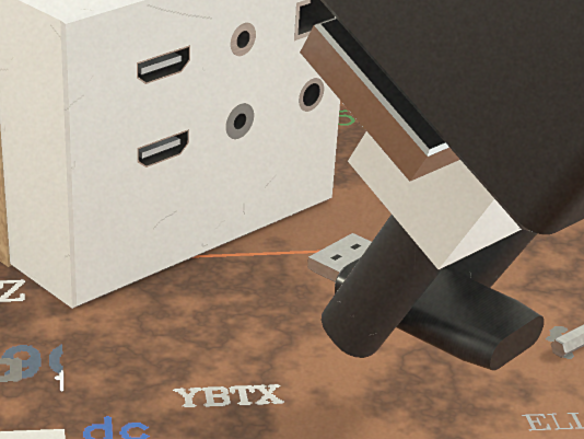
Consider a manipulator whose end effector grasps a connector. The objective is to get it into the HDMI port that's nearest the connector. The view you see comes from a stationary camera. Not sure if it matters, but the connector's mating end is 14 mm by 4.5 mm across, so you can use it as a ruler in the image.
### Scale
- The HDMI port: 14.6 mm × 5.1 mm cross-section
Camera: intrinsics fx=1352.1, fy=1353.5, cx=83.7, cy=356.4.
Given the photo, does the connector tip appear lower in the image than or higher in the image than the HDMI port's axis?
lower

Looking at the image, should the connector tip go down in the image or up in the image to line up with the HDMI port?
up

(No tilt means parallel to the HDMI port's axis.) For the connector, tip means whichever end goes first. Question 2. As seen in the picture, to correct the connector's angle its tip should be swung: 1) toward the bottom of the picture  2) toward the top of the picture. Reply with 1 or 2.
2

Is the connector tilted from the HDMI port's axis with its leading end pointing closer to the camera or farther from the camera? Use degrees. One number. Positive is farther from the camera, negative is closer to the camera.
-4

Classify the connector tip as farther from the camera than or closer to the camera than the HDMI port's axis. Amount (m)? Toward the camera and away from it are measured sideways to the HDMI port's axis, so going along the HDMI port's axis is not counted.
farther, 0.0059 m

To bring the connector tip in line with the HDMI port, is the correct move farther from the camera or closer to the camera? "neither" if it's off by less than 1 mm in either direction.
closer

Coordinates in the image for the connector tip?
[329, 253]

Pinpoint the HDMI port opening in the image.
[163, 149]

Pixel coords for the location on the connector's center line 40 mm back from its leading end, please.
[492, 330]

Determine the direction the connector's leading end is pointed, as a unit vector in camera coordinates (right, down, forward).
[-0.66, -0.41, 0.63]

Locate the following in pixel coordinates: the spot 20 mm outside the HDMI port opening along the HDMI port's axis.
[220, 181]

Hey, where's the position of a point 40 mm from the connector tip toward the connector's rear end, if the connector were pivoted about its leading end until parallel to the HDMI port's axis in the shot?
[480, 337]

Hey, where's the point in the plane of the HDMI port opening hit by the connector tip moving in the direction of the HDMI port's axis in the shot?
[173, 167]
